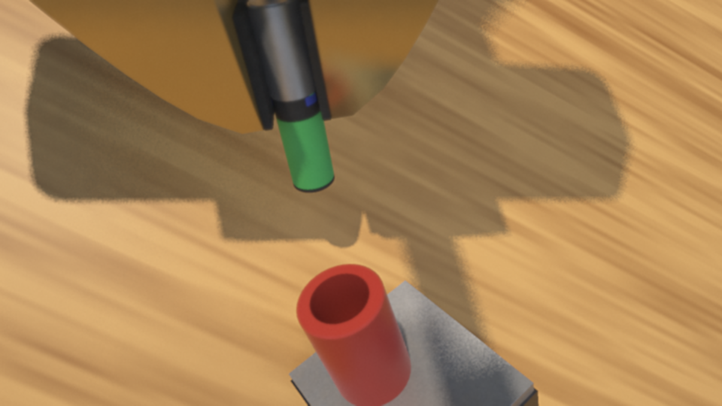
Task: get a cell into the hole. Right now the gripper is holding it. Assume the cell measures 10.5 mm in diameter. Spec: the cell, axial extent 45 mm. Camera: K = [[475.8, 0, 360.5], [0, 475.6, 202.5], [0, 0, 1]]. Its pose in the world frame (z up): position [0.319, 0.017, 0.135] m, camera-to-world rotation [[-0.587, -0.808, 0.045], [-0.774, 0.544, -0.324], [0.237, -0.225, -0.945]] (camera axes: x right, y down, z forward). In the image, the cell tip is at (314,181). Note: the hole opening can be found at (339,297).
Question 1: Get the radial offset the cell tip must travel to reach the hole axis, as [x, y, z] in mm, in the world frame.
[-19.1, 14.4, 19.8]
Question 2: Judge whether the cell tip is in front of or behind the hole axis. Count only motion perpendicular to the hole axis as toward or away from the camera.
behind
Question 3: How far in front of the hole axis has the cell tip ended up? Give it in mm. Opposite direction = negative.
-30.6
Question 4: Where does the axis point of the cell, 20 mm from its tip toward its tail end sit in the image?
(297,109)
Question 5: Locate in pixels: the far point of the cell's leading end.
(309,171)
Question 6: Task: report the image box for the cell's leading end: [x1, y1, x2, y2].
[294, 169, 334, 193]
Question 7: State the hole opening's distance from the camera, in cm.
10.3 cm
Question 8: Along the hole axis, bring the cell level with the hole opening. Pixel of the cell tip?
(325,207)
